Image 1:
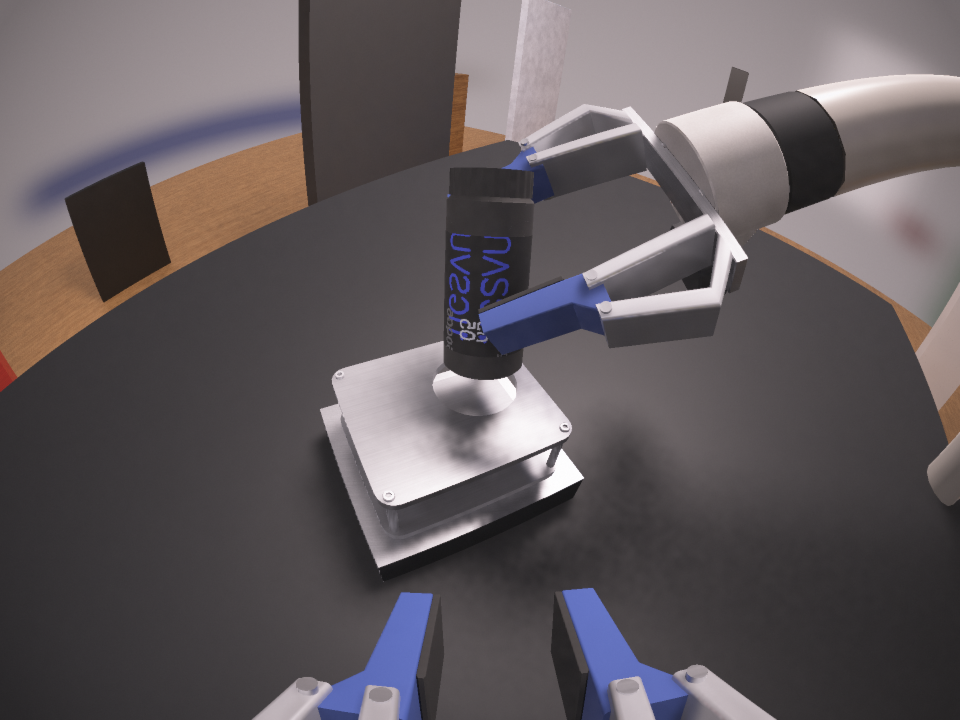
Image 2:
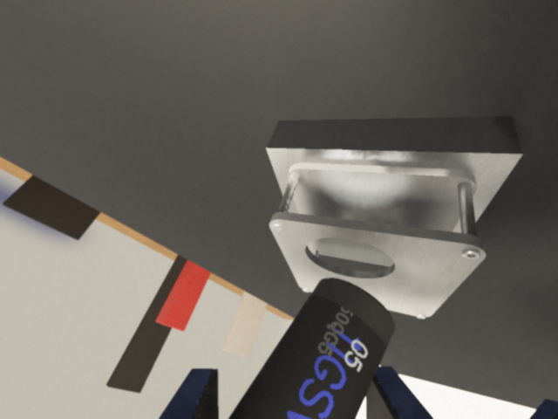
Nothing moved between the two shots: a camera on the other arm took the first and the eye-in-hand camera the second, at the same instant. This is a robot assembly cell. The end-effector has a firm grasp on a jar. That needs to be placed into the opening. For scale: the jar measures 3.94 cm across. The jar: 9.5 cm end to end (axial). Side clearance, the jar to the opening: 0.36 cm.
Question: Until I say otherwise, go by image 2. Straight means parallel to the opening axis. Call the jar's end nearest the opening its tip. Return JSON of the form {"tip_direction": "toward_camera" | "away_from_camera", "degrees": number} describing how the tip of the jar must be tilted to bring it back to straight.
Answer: {"tip_direction": "toward_camera", "degrees": 6}

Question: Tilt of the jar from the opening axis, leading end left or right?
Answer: Right

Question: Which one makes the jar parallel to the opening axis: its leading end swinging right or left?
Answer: Left
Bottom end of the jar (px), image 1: (482, 364)
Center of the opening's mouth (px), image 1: (475, 383)
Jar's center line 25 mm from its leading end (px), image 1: (484, 317)
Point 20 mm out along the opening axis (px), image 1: (478, 356)
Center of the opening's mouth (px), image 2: (347, 260)
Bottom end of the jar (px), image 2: (355, 302)
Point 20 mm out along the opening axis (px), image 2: (341, 296)
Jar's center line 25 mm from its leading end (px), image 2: (329, 348)
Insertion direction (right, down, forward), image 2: [0.29, -0.81, 0.51]
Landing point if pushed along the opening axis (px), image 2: (361, 263)
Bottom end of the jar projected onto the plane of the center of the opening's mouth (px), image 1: (478, 392)

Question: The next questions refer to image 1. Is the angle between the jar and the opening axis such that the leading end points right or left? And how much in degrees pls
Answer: 4° right

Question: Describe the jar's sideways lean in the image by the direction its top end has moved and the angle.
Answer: Left, 4°
